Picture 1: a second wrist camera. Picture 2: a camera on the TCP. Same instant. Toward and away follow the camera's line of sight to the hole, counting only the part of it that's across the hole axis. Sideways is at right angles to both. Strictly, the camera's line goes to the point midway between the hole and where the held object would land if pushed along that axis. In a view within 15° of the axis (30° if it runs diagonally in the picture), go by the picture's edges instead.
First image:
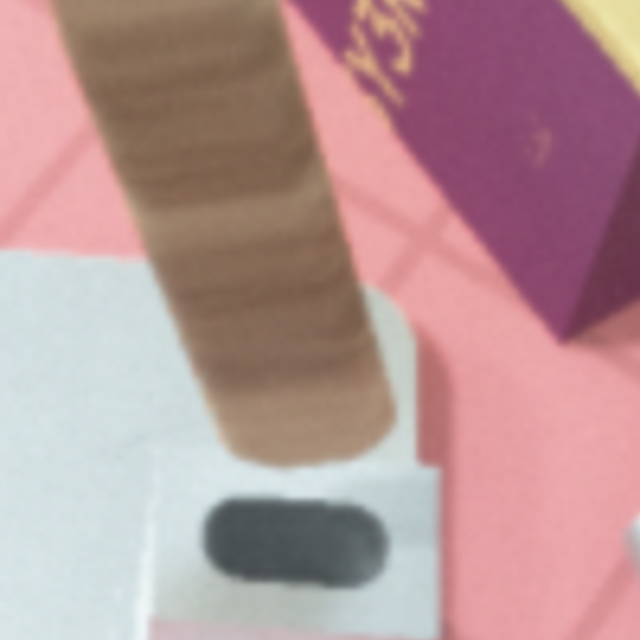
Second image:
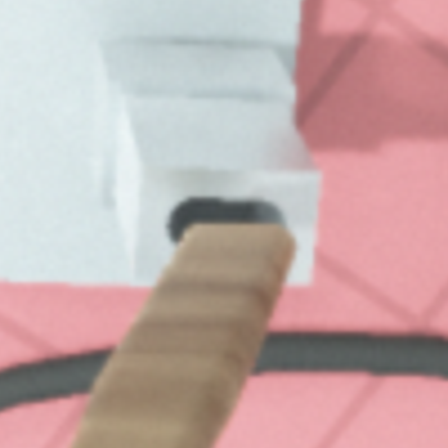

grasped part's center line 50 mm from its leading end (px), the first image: x=190, y=80
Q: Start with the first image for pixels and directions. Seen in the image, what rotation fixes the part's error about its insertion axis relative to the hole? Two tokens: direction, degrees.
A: clockwise 6
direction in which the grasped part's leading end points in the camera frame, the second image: [0.22, -0.29, 0.93]
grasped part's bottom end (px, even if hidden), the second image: x=243, y=238
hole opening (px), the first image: x=295, y=541
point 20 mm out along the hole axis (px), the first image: x=321, y=435
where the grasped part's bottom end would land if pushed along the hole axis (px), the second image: x=230, y=206
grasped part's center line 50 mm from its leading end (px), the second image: x=177, y=373
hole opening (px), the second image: x=226, y=226
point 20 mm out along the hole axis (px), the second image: x=247, y=279
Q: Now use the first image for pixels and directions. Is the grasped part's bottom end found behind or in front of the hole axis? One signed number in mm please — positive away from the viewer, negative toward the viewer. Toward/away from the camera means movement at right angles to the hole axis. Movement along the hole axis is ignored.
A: 2.6
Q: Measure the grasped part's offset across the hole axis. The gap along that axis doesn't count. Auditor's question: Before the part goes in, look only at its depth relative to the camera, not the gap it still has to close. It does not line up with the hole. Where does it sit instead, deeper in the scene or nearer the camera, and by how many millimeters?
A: Deeper in the scene, 2.6 mm
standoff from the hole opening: 12.6 mm
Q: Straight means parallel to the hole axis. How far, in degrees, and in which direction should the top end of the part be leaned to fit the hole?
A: 15° to the right
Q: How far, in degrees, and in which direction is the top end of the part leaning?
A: 15° to the left
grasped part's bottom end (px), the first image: x=315, y=445
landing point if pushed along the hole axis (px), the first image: x=300, y=511
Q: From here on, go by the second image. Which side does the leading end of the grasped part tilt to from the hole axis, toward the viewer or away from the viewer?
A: away
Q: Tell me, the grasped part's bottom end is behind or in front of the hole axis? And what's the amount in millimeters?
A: in front, 2.2 mm
